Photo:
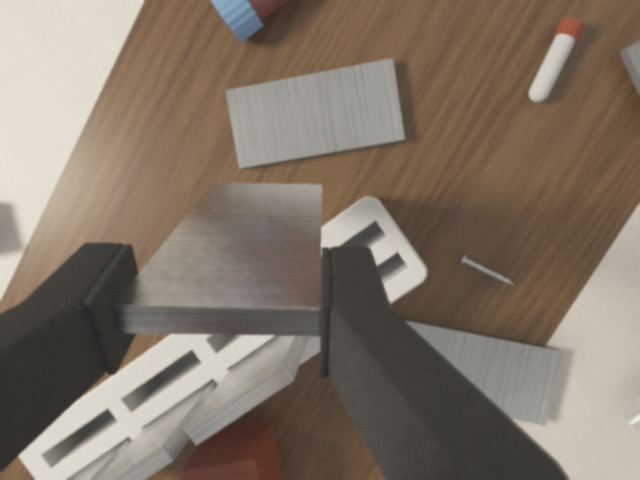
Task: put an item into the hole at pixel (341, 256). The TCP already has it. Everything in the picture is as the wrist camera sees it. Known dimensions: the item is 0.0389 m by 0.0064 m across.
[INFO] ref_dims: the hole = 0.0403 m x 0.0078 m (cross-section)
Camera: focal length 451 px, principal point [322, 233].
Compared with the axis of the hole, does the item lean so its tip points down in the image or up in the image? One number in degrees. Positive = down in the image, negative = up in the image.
-17
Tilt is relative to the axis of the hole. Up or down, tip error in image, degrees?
Up 17°
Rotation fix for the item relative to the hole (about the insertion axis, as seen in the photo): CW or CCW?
CCW
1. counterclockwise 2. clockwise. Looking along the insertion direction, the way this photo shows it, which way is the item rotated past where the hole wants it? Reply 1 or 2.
2
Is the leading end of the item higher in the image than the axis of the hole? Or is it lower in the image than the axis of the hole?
Higher
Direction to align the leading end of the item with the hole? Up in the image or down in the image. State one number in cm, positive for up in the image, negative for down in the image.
-2.6
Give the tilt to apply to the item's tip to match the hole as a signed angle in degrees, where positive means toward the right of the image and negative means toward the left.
+5°
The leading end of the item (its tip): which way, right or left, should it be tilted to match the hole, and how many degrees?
Right, 5°
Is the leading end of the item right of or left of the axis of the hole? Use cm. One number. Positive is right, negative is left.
-2.6
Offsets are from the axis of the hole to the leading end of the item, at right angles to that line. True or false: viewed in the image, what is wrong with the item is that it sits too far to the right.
False
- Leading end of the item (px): [267, 191]
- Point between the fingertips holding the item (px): [231, 280]
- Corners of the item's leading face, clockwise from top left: [213, 182], [321, 184], [321, 201], [214, 199]
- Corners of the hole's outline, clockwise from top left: [296, 276], [375, 220], [386, 236], [307, 291]
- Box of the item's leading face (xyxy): [213, 182, 321, 201]
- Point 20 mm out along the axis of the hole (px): [338, 263]
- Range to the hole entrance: 18.6 cm
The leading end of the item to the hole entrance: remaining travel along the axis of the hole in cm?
Unclear when looking along the axis: about 0.6 to 2.6 cm. A side view would settle it.
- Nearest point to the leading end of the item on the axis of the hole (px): [338, 265]
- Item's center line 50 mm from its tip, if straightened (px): [227, 191]
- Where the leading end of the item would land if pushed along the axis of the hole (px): [279, 192]
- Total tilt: 18°
